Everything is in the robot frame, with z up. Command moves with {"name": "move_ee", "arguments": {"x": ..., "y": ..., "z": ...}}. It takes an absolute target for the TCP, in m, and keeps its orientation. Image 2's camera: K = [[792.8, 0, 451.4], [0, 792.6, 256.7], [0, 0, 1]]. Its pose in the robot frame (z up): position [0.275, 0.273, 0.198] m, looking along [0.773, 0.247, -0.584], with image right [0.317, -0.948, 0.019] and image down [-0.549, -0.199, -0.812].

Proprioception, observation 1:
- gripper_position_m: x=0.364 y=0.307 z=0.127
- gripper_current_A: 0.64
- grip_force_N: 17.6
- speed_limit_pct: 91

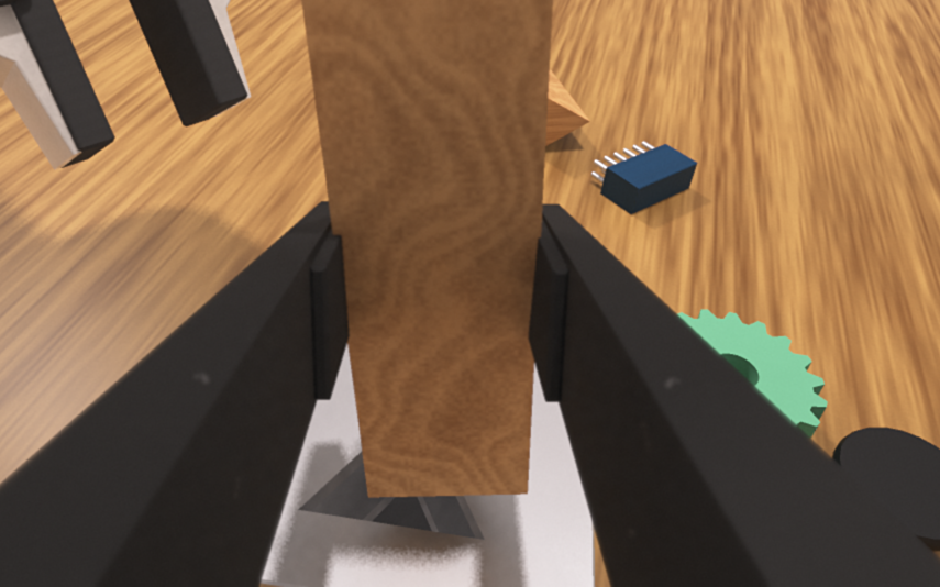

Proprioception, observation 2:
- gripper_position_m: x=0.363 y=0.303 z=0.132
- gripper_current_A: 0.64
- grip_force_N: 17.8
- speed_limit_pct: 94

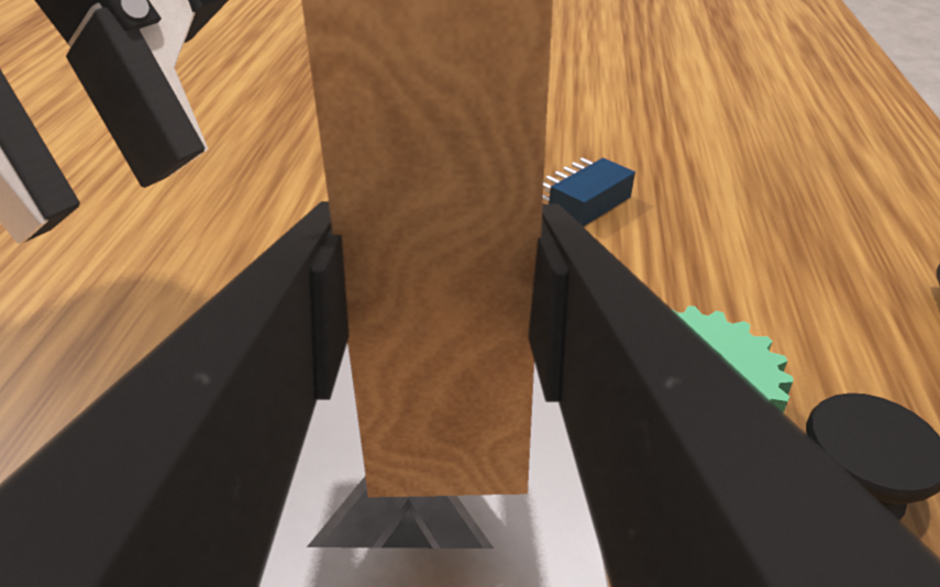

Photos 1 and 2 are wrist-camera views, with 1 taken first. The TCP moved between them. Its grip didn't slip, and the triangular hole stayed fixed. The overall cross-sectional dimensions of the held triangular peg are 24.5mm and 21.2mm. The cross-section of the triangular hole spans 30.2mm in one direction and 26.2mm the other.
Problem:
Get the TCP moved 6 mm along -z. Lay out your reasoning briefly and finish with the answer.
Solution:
Now at x=0.363 y=0.303 z=0.132
Move by x=0.000 y=0.000 z=-0.006
x: 0.363 + 0.000 = 0.363
y: 0.303 + 0.000 = 0.303
z: 0.132 - 0.006 = 0.126
=> {"name": "move_ee", "arguments": {"x": 0.363, "y": 0.303, "z": 0.126}}

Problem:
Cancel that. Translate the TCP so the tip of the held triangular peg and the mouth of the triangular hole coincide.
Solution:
{"name": "move_ee", "arguments": {"x": 0.361, "y": 0.310, "z": 0.120}}

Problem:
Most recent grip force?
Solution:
17.8 N

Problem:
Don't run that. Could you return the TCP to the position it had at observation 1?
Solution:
{"name": "move_ee", "arguments": {"x": 0.364, "y": 0.307, "z": 0.127}}
